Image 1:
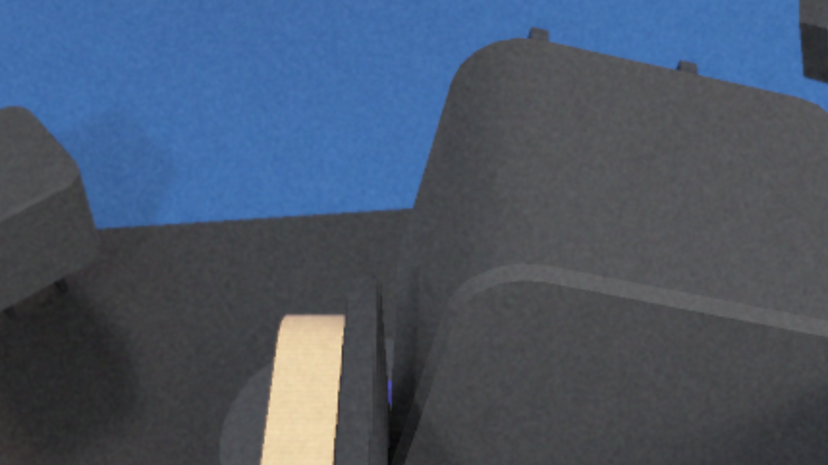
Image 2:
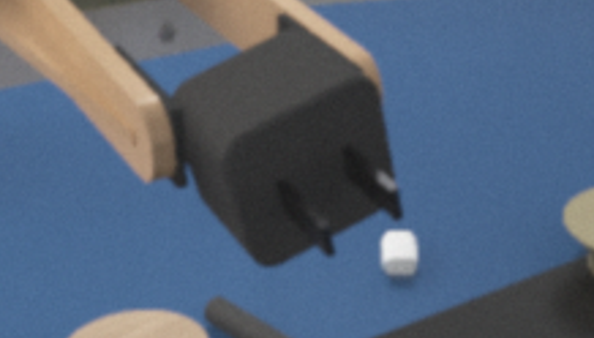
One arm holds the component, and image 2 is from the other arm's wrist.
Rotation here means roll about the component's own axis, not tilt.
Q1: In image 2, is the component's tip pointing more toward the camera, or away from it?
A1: toward
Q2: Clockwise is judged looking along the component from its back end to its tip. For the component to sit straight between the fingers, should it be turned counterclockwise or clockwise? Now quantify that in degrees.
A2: 15° counterclockwise
